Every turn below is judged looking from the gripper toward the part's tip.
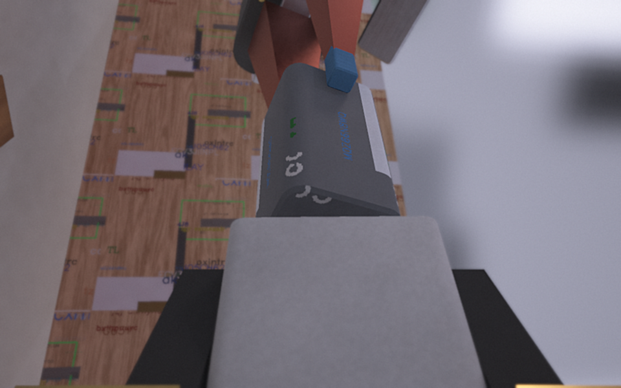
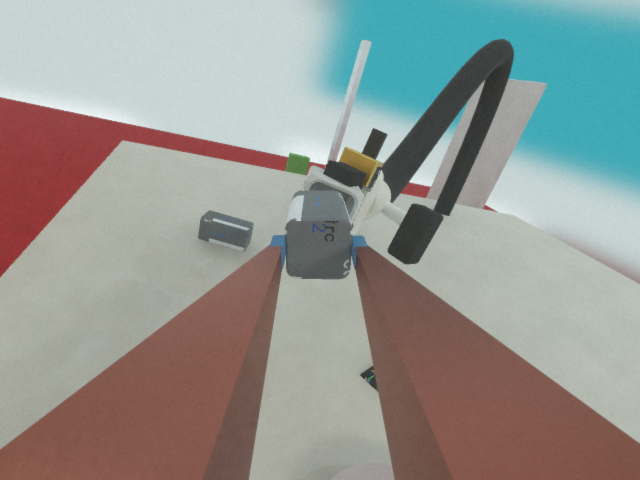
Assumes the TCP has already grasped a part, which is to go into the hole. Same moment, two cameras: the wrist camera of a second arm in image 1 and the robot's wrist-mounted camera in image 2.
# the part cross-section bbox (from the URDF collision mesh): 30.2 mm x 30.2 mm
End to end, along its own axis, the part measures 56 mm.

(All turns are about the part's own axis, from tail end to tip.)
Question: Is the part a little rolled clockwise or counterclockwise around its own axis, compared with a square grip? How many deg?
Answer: 0.0 deg
